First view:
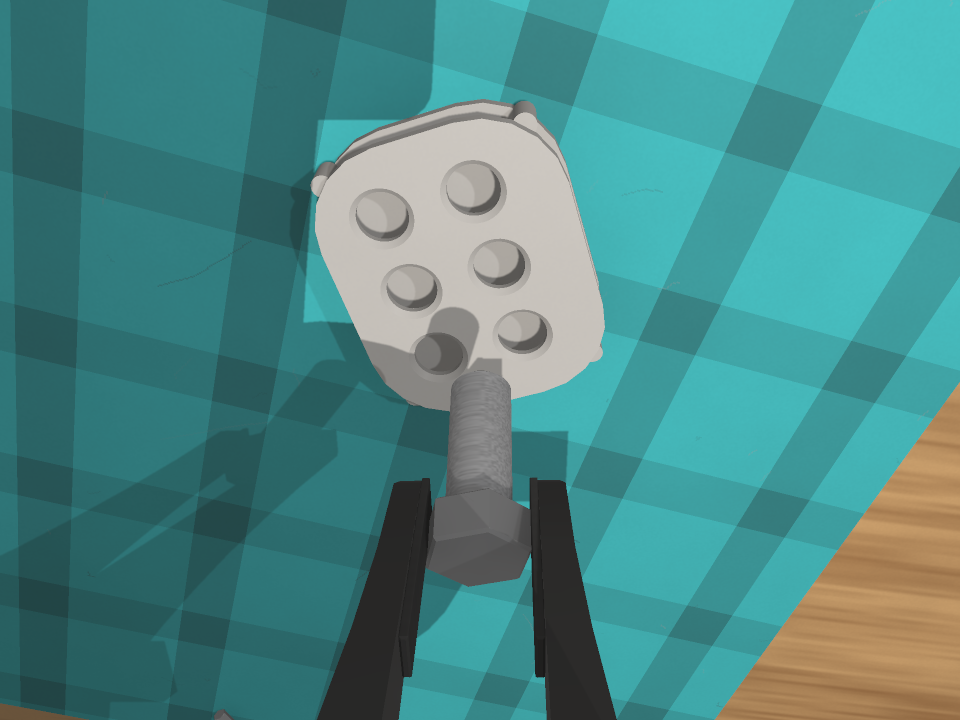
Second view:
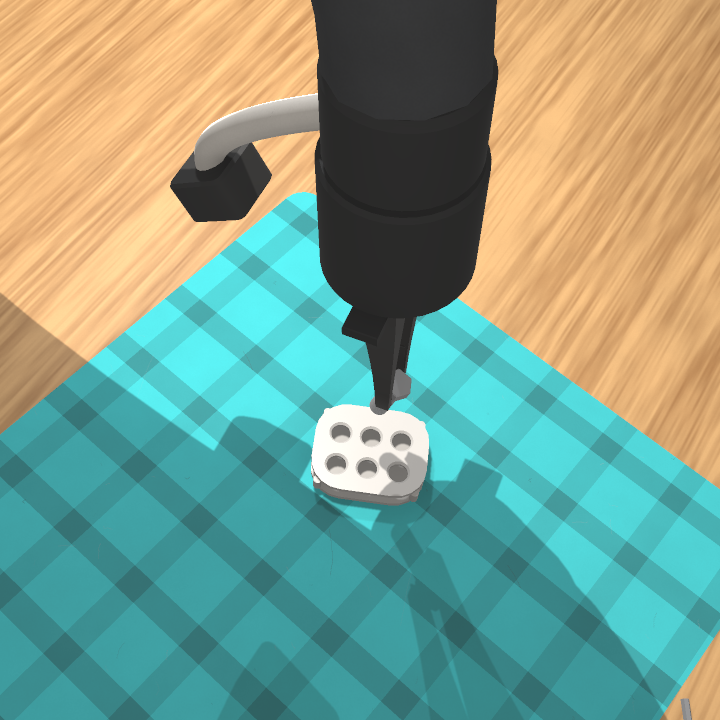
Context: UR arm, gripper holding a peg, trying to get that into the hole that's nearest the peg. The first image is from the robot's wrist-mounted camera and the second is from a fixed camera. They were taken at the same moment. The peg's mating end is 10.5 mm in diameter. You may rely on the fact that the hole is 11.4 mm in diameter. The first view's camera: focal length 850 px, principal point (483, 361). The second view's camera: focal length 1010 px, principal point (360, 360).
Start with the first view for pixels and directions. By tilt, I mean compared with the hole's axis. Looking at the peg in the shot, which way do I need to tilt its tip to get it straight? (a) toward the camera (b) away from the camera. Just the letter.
b

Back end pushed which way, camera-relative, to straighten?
Toward the camera.

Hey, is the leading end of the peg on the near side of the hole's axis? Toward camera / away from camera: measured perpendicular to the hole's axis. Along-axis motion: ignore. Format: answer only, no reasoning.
no

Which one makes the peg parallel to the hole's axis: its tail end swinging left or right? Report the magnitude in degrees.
left, 1 degree

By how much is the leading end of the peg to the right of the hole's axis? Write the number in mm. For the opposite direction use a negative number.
-3

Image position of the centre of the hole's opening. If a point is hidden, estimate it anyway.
(499, 267)

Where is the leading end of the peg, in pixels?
(481, 385)

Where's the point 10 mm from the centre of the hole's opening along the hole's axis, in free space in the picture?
(498, 289)

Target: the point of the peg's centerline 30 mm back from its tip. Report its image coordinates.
(478, 532)

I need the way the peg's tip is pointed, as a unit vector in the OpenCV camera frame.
[0.01, -0.72, 0.69]

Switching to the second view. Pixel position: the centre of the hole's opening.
(371, 436)

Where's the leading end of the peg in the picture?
(377, 407)

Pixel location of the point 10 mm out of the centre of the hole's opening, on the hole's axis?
(372, 429)

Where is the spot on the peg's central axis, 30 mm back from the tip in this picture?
(395, 386)

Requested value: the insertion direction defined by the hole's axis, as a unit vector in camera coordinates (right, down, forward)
[-0.07, 0.51, 0.86]

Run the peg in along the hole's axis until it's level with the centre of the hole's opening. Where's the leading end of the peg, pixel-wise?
(371, 441)

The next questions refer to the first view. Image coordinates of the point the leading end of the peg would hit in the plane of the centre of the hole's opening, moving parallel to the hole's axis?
(486, 272)
